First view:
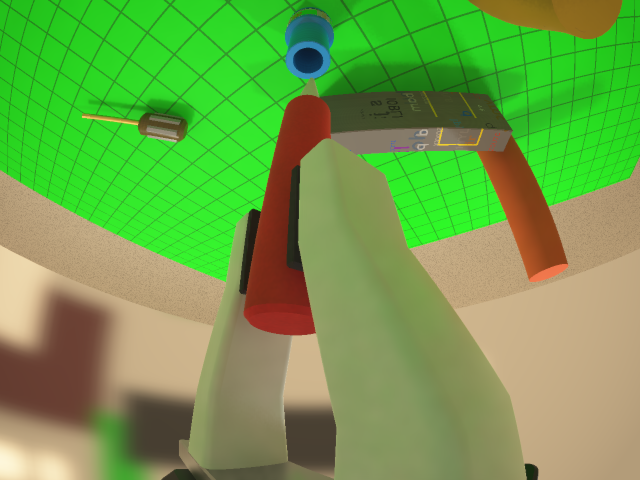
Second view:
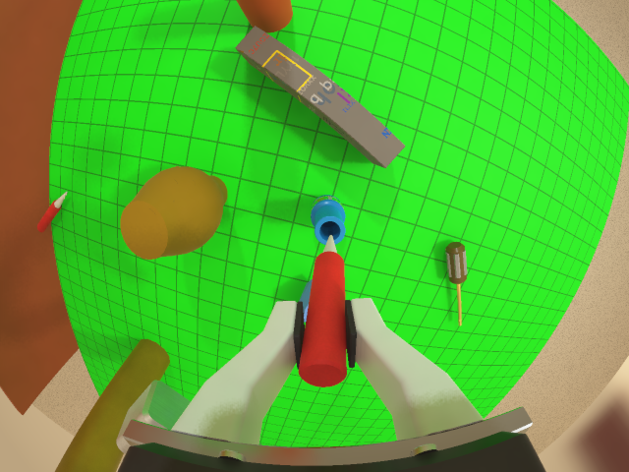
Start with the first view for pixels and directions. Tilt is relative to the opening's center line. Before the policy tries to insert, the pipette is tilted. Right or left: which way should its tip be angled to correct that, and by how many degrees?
Left, 2 degrees
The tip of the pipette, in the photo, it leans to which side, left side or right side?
right
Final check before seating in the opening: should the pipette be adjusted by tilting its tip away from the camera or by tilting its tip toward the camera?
It should be adjusted by tilting its tip 7° toward the camera.
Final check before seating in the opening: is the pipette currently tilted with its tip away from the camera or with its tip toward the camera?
It is tilted with its tip 7° away from the camera.
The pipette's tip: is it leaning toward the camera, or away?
away
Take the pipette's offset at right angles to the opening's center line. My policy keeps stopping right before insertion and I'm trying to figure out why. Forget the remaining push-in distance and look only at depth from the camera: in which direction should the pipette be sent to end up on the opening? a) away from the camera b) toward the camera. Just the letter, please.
b
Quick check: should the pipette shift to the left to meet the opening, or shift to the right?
It should shift to the left.
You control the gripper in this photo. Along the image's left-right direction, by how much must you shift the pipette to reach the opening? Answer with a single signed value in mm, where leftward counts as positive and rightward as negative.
+2.0 mm
